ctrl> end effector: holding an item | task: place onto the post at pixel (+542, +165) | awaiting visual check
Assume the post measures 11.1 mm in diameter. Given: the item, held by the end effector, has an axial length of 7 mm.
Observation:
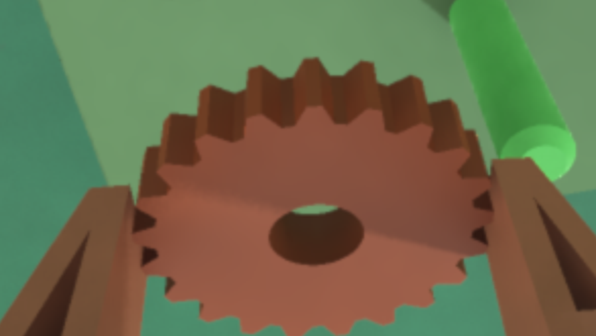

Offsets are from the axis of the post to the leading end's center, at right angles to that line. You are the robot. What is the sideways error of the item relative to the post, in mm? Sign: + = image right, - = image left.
-30.3 mm

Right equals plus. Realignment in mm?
30.3 mm

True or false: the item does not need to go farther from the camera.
False

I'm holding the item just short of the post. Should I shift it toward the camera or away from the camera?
I should shift it away from the camera.

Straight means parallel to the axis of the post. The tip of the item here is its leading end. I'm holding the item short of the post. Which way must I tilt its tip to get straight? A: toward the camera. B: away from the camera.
B
